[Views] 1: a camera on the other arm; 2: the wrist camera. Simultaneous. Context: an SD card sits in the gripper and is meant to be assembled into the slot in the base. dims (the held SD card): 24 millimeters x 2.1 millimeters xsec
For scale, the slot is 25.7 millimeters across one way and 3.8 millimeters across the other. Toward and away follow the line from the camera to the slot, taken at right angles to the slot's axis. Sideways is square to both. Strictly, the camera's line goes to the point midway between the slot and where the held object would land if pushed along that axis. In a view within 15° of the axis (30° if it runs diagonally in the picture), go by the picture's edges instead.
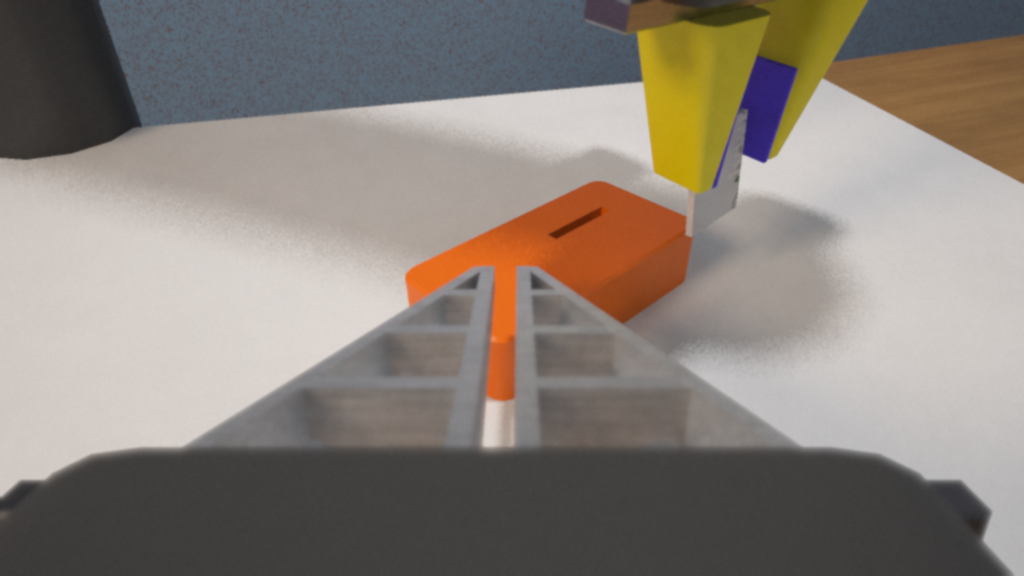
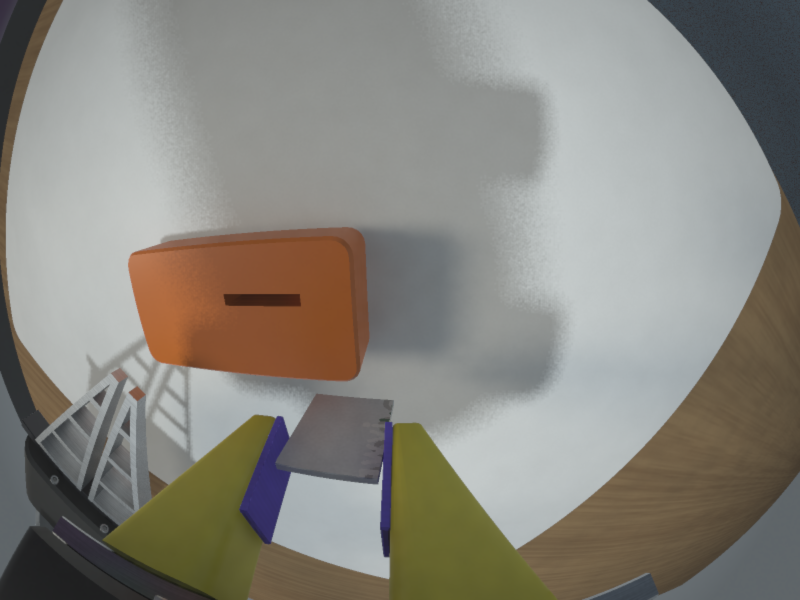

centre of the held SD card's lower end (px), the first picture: [711, 221]
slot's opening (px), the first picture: [580, 222]
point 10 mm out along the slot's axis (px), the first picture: [581, 194]
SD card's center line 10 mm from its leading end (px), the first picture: [714, 191]
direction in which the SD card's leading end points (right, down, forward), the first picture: [0.09, 0.81, 0.58]
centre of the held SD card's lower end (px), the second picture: [354, 399]
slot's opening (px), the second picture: [259, 300]
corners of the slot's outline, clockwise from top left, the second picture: [223, 293], [299, 293], [301, 306], [225, 305]
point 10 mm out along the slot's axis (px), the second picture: [243, 312]
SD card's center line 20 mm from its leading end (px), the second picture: [337, 442]
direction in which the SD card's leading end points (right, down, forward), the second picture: [0.09, -0.27, 0.96]
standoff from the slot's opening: 2.7 mm
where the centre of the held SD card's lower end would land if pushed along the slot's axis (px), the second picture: [355, 394]
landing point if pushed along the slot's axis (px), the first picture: [710, 228]
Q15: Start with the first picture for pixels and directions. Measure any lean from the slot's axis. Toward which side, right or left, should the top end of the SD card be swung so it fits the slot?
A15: right
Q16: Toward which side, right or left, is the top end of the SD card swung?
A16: left
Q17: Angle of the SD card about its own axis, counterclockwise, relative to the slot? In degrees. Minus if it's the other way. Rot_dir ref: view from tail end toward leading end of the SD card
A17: -0.7
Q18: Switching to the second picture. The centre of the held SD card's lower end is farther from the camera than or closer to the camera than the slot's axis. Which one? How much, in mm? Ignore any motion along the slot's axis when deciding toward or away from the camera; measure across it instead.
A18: 9.8 mm farther
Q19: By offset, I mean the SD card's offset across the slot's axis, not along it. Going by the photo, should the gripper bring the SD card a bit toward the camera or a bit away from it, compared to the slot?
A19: A bit toward the camera, 9.8 mm.
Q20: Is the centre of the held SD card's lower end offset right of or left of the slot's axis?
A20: right
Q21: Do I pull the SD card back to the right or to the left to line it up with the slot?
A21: left
